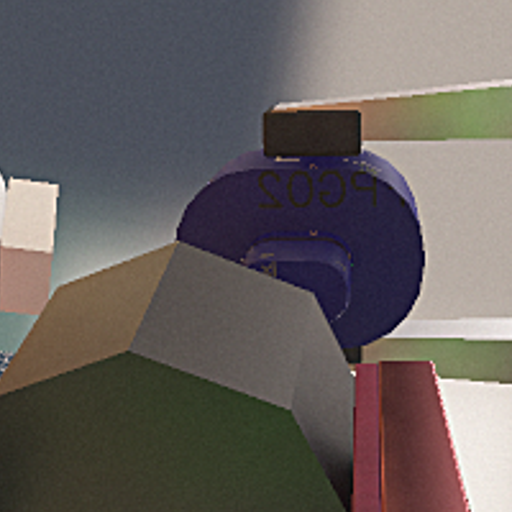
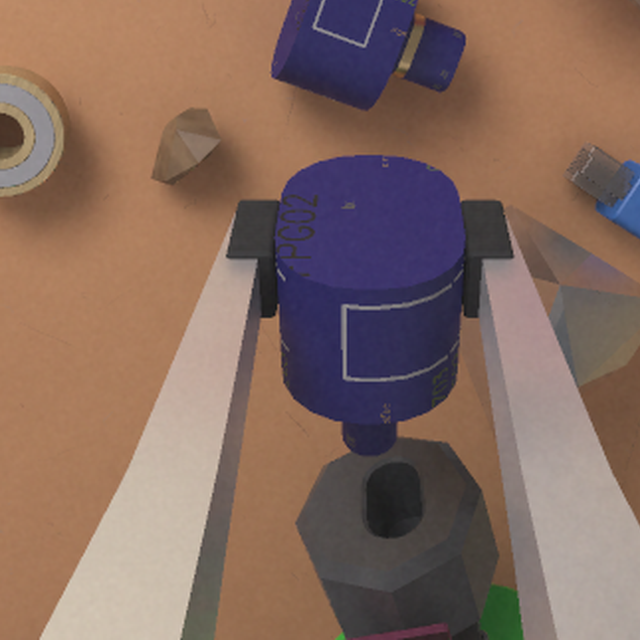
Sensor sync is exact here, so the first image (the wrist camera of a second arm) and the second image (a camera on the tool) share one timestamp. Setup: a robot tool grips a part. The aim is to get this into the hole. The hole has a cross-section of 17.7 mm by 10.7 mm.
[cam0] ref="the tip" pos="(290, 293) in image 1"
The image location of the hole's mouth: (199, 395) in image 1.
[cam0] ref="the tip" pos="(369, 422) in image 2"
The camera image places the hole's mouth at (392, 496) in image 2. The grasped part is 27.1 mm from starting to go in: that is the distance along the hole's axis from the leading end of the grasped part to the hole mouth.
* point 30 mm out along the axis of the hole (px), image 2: (355, 383)
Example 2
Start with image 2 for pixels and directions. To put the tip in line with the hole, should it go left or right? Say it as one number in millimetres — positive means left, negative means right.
0.2
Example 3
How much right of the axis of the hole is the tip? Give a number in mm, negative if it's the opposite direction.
0.2
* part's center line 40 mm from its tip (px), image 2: (370, 224)
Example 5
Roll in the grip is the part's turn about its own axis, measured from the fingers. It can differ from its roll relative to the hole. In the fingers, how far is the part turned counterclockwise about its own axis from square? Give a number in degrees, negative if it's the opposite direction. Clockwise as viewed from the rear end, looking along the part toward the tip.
0
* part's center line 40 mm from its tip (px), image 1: (308, 231)
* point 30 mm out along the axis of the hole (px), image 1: (241, 270)
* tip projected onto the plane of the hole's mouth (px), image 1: (262, 410)
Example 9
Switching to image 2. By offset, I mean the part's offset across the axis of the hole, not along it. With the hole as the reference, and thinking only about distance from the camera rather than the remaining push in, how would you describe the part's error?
Closer to the camera than the target
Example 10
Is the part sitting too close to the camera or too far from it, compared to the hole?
Too close
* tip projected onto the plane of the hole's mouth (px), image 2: (403, 524)
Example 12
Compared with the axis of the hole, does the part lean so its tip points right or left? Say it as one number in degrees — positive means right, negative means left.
-14
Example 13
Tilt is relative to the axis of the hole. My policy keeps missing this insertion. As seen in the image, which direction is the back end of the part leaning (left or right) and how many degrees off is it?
Right, 14 degrees
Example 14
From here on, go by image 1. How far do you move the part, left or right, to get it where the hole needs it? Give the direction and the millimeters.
7.2 mm left
